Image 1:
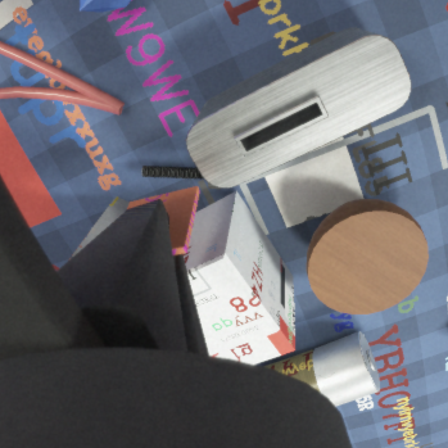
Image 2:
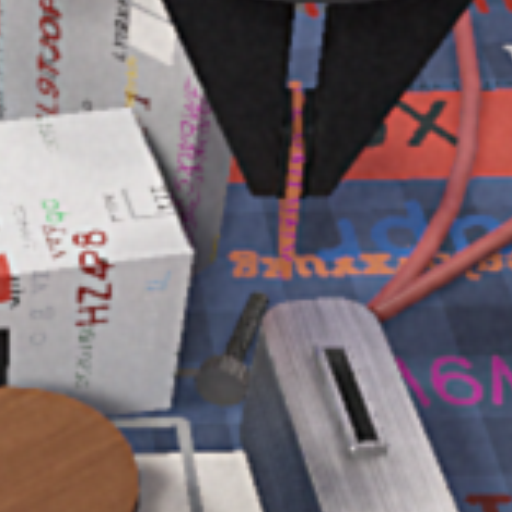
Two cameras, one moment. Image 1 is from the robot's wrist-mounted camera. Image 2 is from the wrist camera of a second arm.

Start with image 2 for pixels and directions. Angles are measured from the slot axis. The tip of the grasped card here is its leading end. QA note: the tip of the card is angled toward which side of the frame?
Right
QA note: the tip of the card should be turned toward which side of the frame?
Left
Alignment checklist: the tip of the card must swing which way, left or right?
left
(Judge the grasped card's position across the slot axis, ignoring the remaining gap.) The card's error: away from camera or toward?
Away from the camera.
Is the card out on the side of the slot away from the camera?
Yes
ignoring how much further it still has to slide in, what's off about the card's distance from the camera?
it's too far
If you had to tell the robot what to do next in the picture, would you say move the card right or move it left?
I'd say move it right.
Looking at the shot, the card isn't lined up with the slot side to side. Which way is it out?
Left
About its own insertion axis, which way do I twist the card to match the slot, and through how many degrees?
Counterclockwise, through 13 degrees.
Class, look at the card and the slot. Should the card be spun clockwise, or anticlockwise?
anticlockwise
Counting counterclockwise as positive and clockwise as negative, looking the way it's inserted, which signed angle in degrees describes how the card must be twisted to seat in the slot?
13°
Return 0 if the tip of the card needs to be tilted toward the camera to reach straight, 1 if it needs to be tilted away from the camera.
0
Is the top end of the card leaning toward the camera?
Yes
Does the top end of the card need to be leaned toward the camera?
No
